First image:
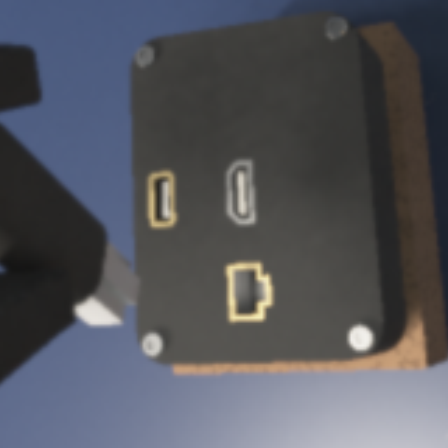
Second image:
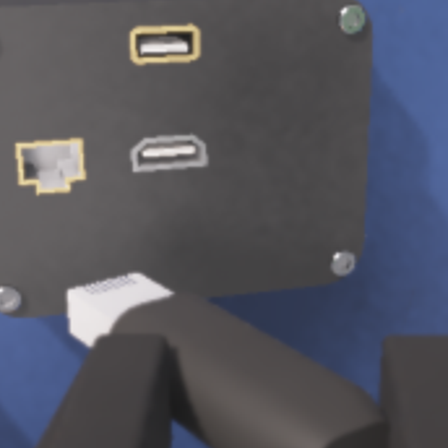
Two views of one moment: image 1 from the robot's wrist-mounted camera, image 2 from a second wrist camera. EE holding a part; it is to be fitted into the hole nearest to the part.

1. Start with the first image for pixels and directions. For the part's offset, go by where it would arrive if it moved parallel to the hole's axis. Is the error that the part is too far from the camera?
No

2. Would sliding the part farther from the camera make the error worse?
No

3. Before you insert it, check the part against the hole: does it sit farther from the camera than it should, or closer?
Closer

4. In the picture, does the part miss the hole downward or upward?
It misses downward in the picture.

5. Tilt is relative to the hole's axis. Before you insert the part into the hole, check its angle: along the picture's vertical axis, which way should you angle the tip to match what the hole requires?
Up
